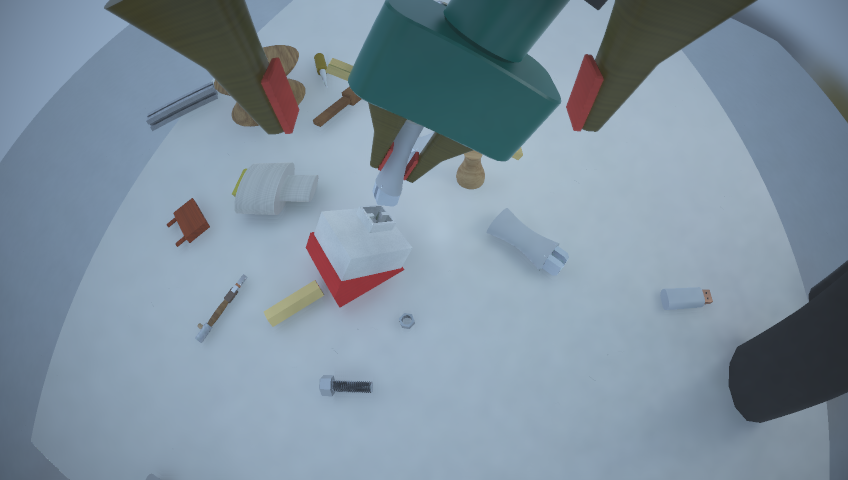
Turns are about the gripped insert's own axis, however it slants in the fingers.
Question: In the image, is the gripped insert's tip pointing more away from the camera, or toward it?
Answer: away
